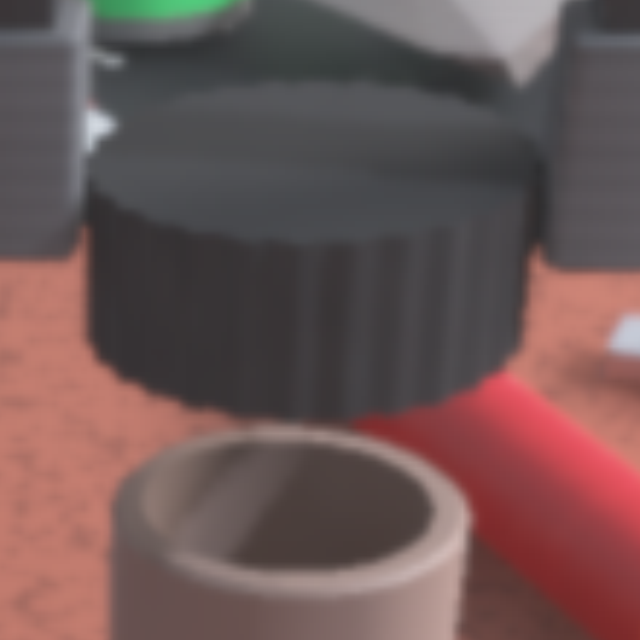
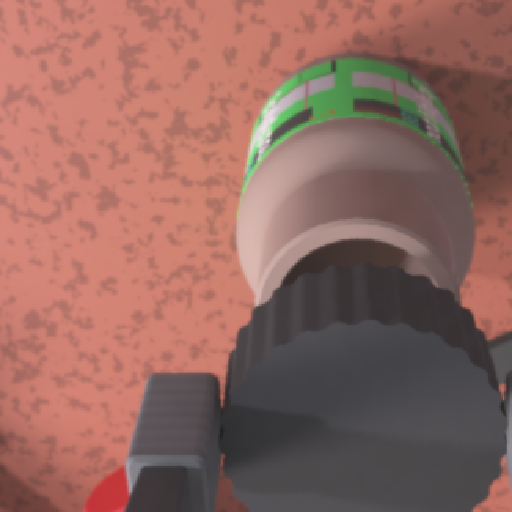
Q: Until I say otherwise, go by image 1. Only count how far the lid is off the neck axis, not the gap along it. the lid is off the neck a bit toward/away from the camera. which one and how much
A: away, 1.4 mm
